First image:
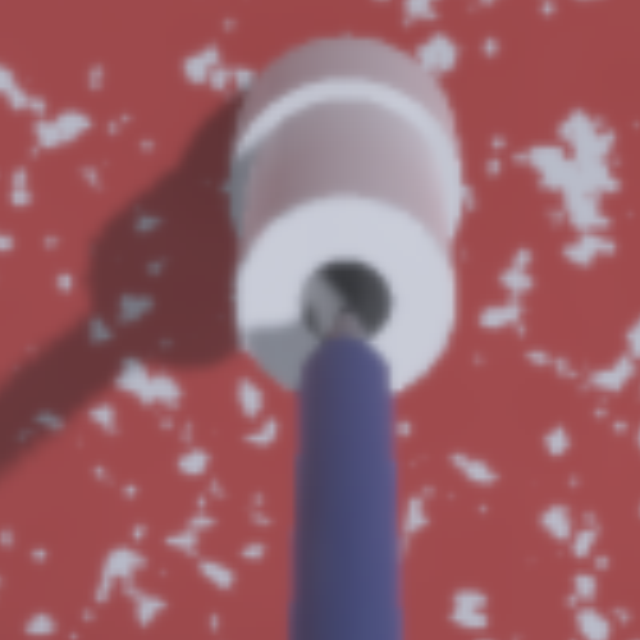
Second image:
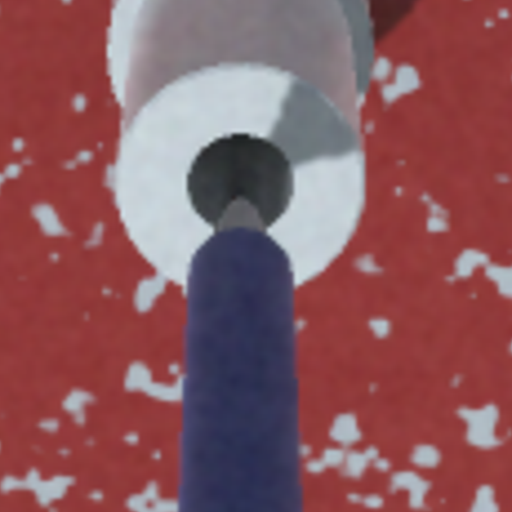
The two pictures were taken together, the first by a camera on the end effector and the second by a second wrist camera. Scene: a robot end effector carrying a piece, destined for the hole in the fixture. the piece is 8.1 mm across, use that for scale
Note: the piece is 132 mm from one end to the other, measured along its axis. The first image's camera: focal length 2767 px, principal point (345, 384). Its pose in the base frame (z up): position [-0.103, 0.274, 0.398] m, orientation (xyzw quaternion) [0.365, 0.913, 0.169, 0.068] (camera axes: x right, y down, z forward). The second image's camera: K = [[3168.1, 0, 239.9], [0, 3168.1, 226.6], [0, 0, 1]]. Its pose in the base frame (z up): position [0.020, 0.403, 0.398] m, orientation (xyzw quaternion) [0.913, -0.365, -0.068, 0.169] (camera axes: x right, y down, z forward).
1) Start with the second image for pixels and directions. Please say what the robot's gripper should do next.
It's lined up and straight, so push it straight in.
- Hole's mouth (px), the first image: (345, 302)
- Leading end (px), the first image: (345, 309)
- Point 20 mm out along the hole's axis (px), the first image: (345, 377)
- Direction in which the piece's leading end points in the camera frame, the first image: [0.00, -0.36, 0.93]
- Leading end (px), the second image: (240, 192)
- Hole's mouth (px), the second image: (240, 184)
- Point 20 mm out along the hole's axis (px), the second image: (240, 273)
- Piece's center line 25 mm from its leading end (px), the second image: (240, 307)
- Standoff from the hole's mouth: 1.9 mm
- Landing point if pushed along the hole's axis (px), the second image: (240, 184)
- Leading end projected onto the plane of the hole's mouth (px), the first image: (345, 302)
